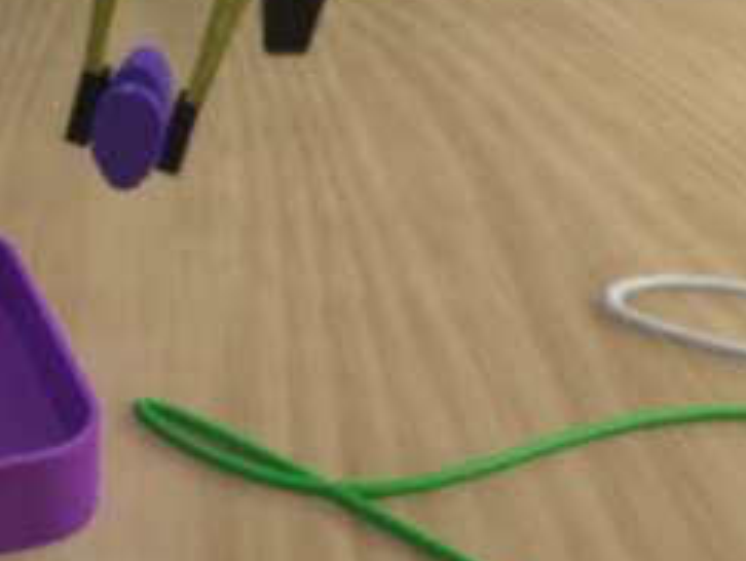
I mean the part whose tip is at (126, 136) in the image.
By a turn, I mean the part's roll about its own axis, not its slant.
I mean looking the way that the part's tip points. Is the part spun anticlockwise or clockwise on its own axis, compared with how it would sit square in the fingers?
clockwise
